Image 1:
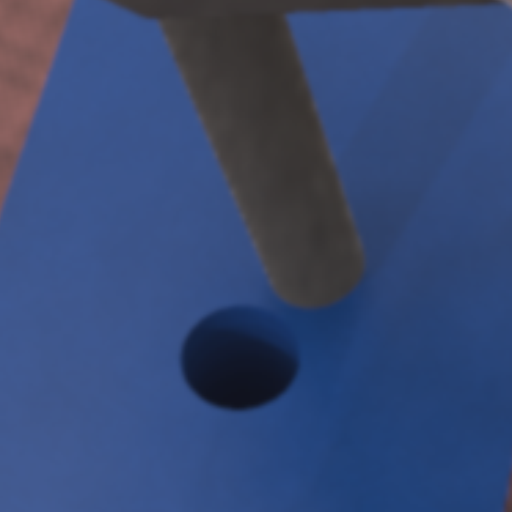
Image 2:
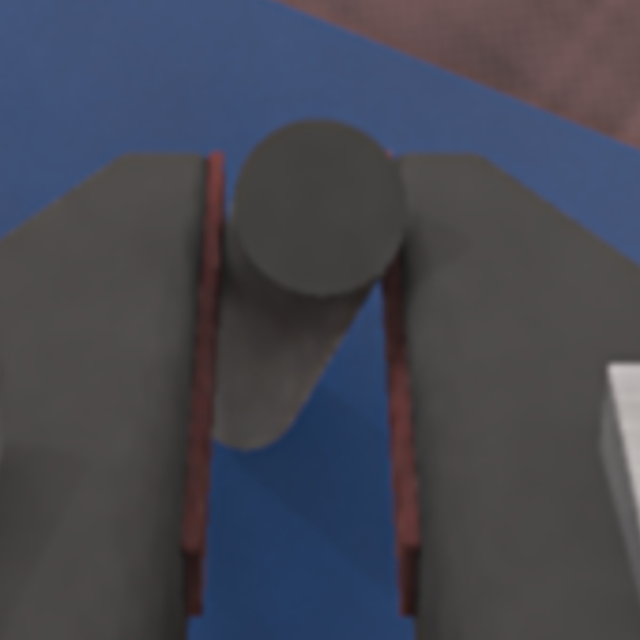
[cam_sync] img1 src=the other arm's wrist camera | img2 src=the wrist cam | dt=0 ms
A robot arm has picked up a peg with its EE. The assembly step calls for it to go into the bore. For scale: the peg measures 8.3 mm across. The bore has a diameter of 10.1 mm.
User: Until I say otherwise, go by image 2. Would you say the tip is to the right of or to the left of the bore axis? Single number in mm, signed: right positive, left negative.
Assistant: +6.6
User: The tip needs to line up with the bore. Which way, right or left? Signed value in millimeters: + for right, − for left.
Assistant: -6.6
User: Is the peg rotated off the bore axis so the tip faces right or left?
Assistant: Left
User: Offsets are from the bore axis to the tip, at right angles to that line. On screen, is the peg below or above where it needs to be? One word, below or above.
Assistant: below
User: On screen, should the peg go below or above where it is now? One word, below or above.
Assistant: above
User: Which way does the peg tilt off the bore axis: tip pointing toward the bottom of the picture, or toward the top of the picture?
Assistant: Down
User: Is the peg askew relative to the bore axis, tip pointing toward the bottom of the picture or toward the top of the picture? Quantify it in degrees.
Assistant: 9° down
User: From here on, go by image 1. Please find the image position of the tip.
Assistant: (316, 266)
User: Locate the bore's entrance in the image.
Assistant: (240, 357)
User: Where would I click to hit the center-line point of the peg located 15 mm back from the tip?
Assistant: (274, 155)
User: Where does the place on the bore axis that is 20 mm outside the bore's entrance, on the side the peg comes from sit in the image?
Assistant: (217, 221)
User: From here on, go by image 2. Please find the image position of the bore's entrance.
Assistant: (162, 284)
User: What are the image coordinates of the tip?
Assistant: (246, 390)
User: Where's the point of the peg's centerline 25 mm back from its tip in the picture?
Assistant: (270, 329)
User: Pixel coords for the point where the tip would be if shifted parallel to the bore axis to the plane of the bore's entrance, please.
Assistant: (246, 390)
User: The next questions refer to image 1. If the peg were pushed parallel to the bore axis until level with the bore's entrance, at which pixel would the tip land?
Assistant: (317, 275)
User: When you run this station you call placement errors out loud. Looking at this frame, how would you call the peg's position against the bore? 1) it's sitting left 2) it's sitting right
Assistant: 2
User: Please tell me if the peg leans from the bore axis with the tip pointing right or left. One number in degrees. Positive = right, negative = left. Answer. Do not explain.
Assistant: +10
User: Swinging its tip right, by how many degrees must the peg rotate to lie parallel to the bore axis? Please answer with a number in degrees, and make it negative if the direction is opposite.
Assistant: -10
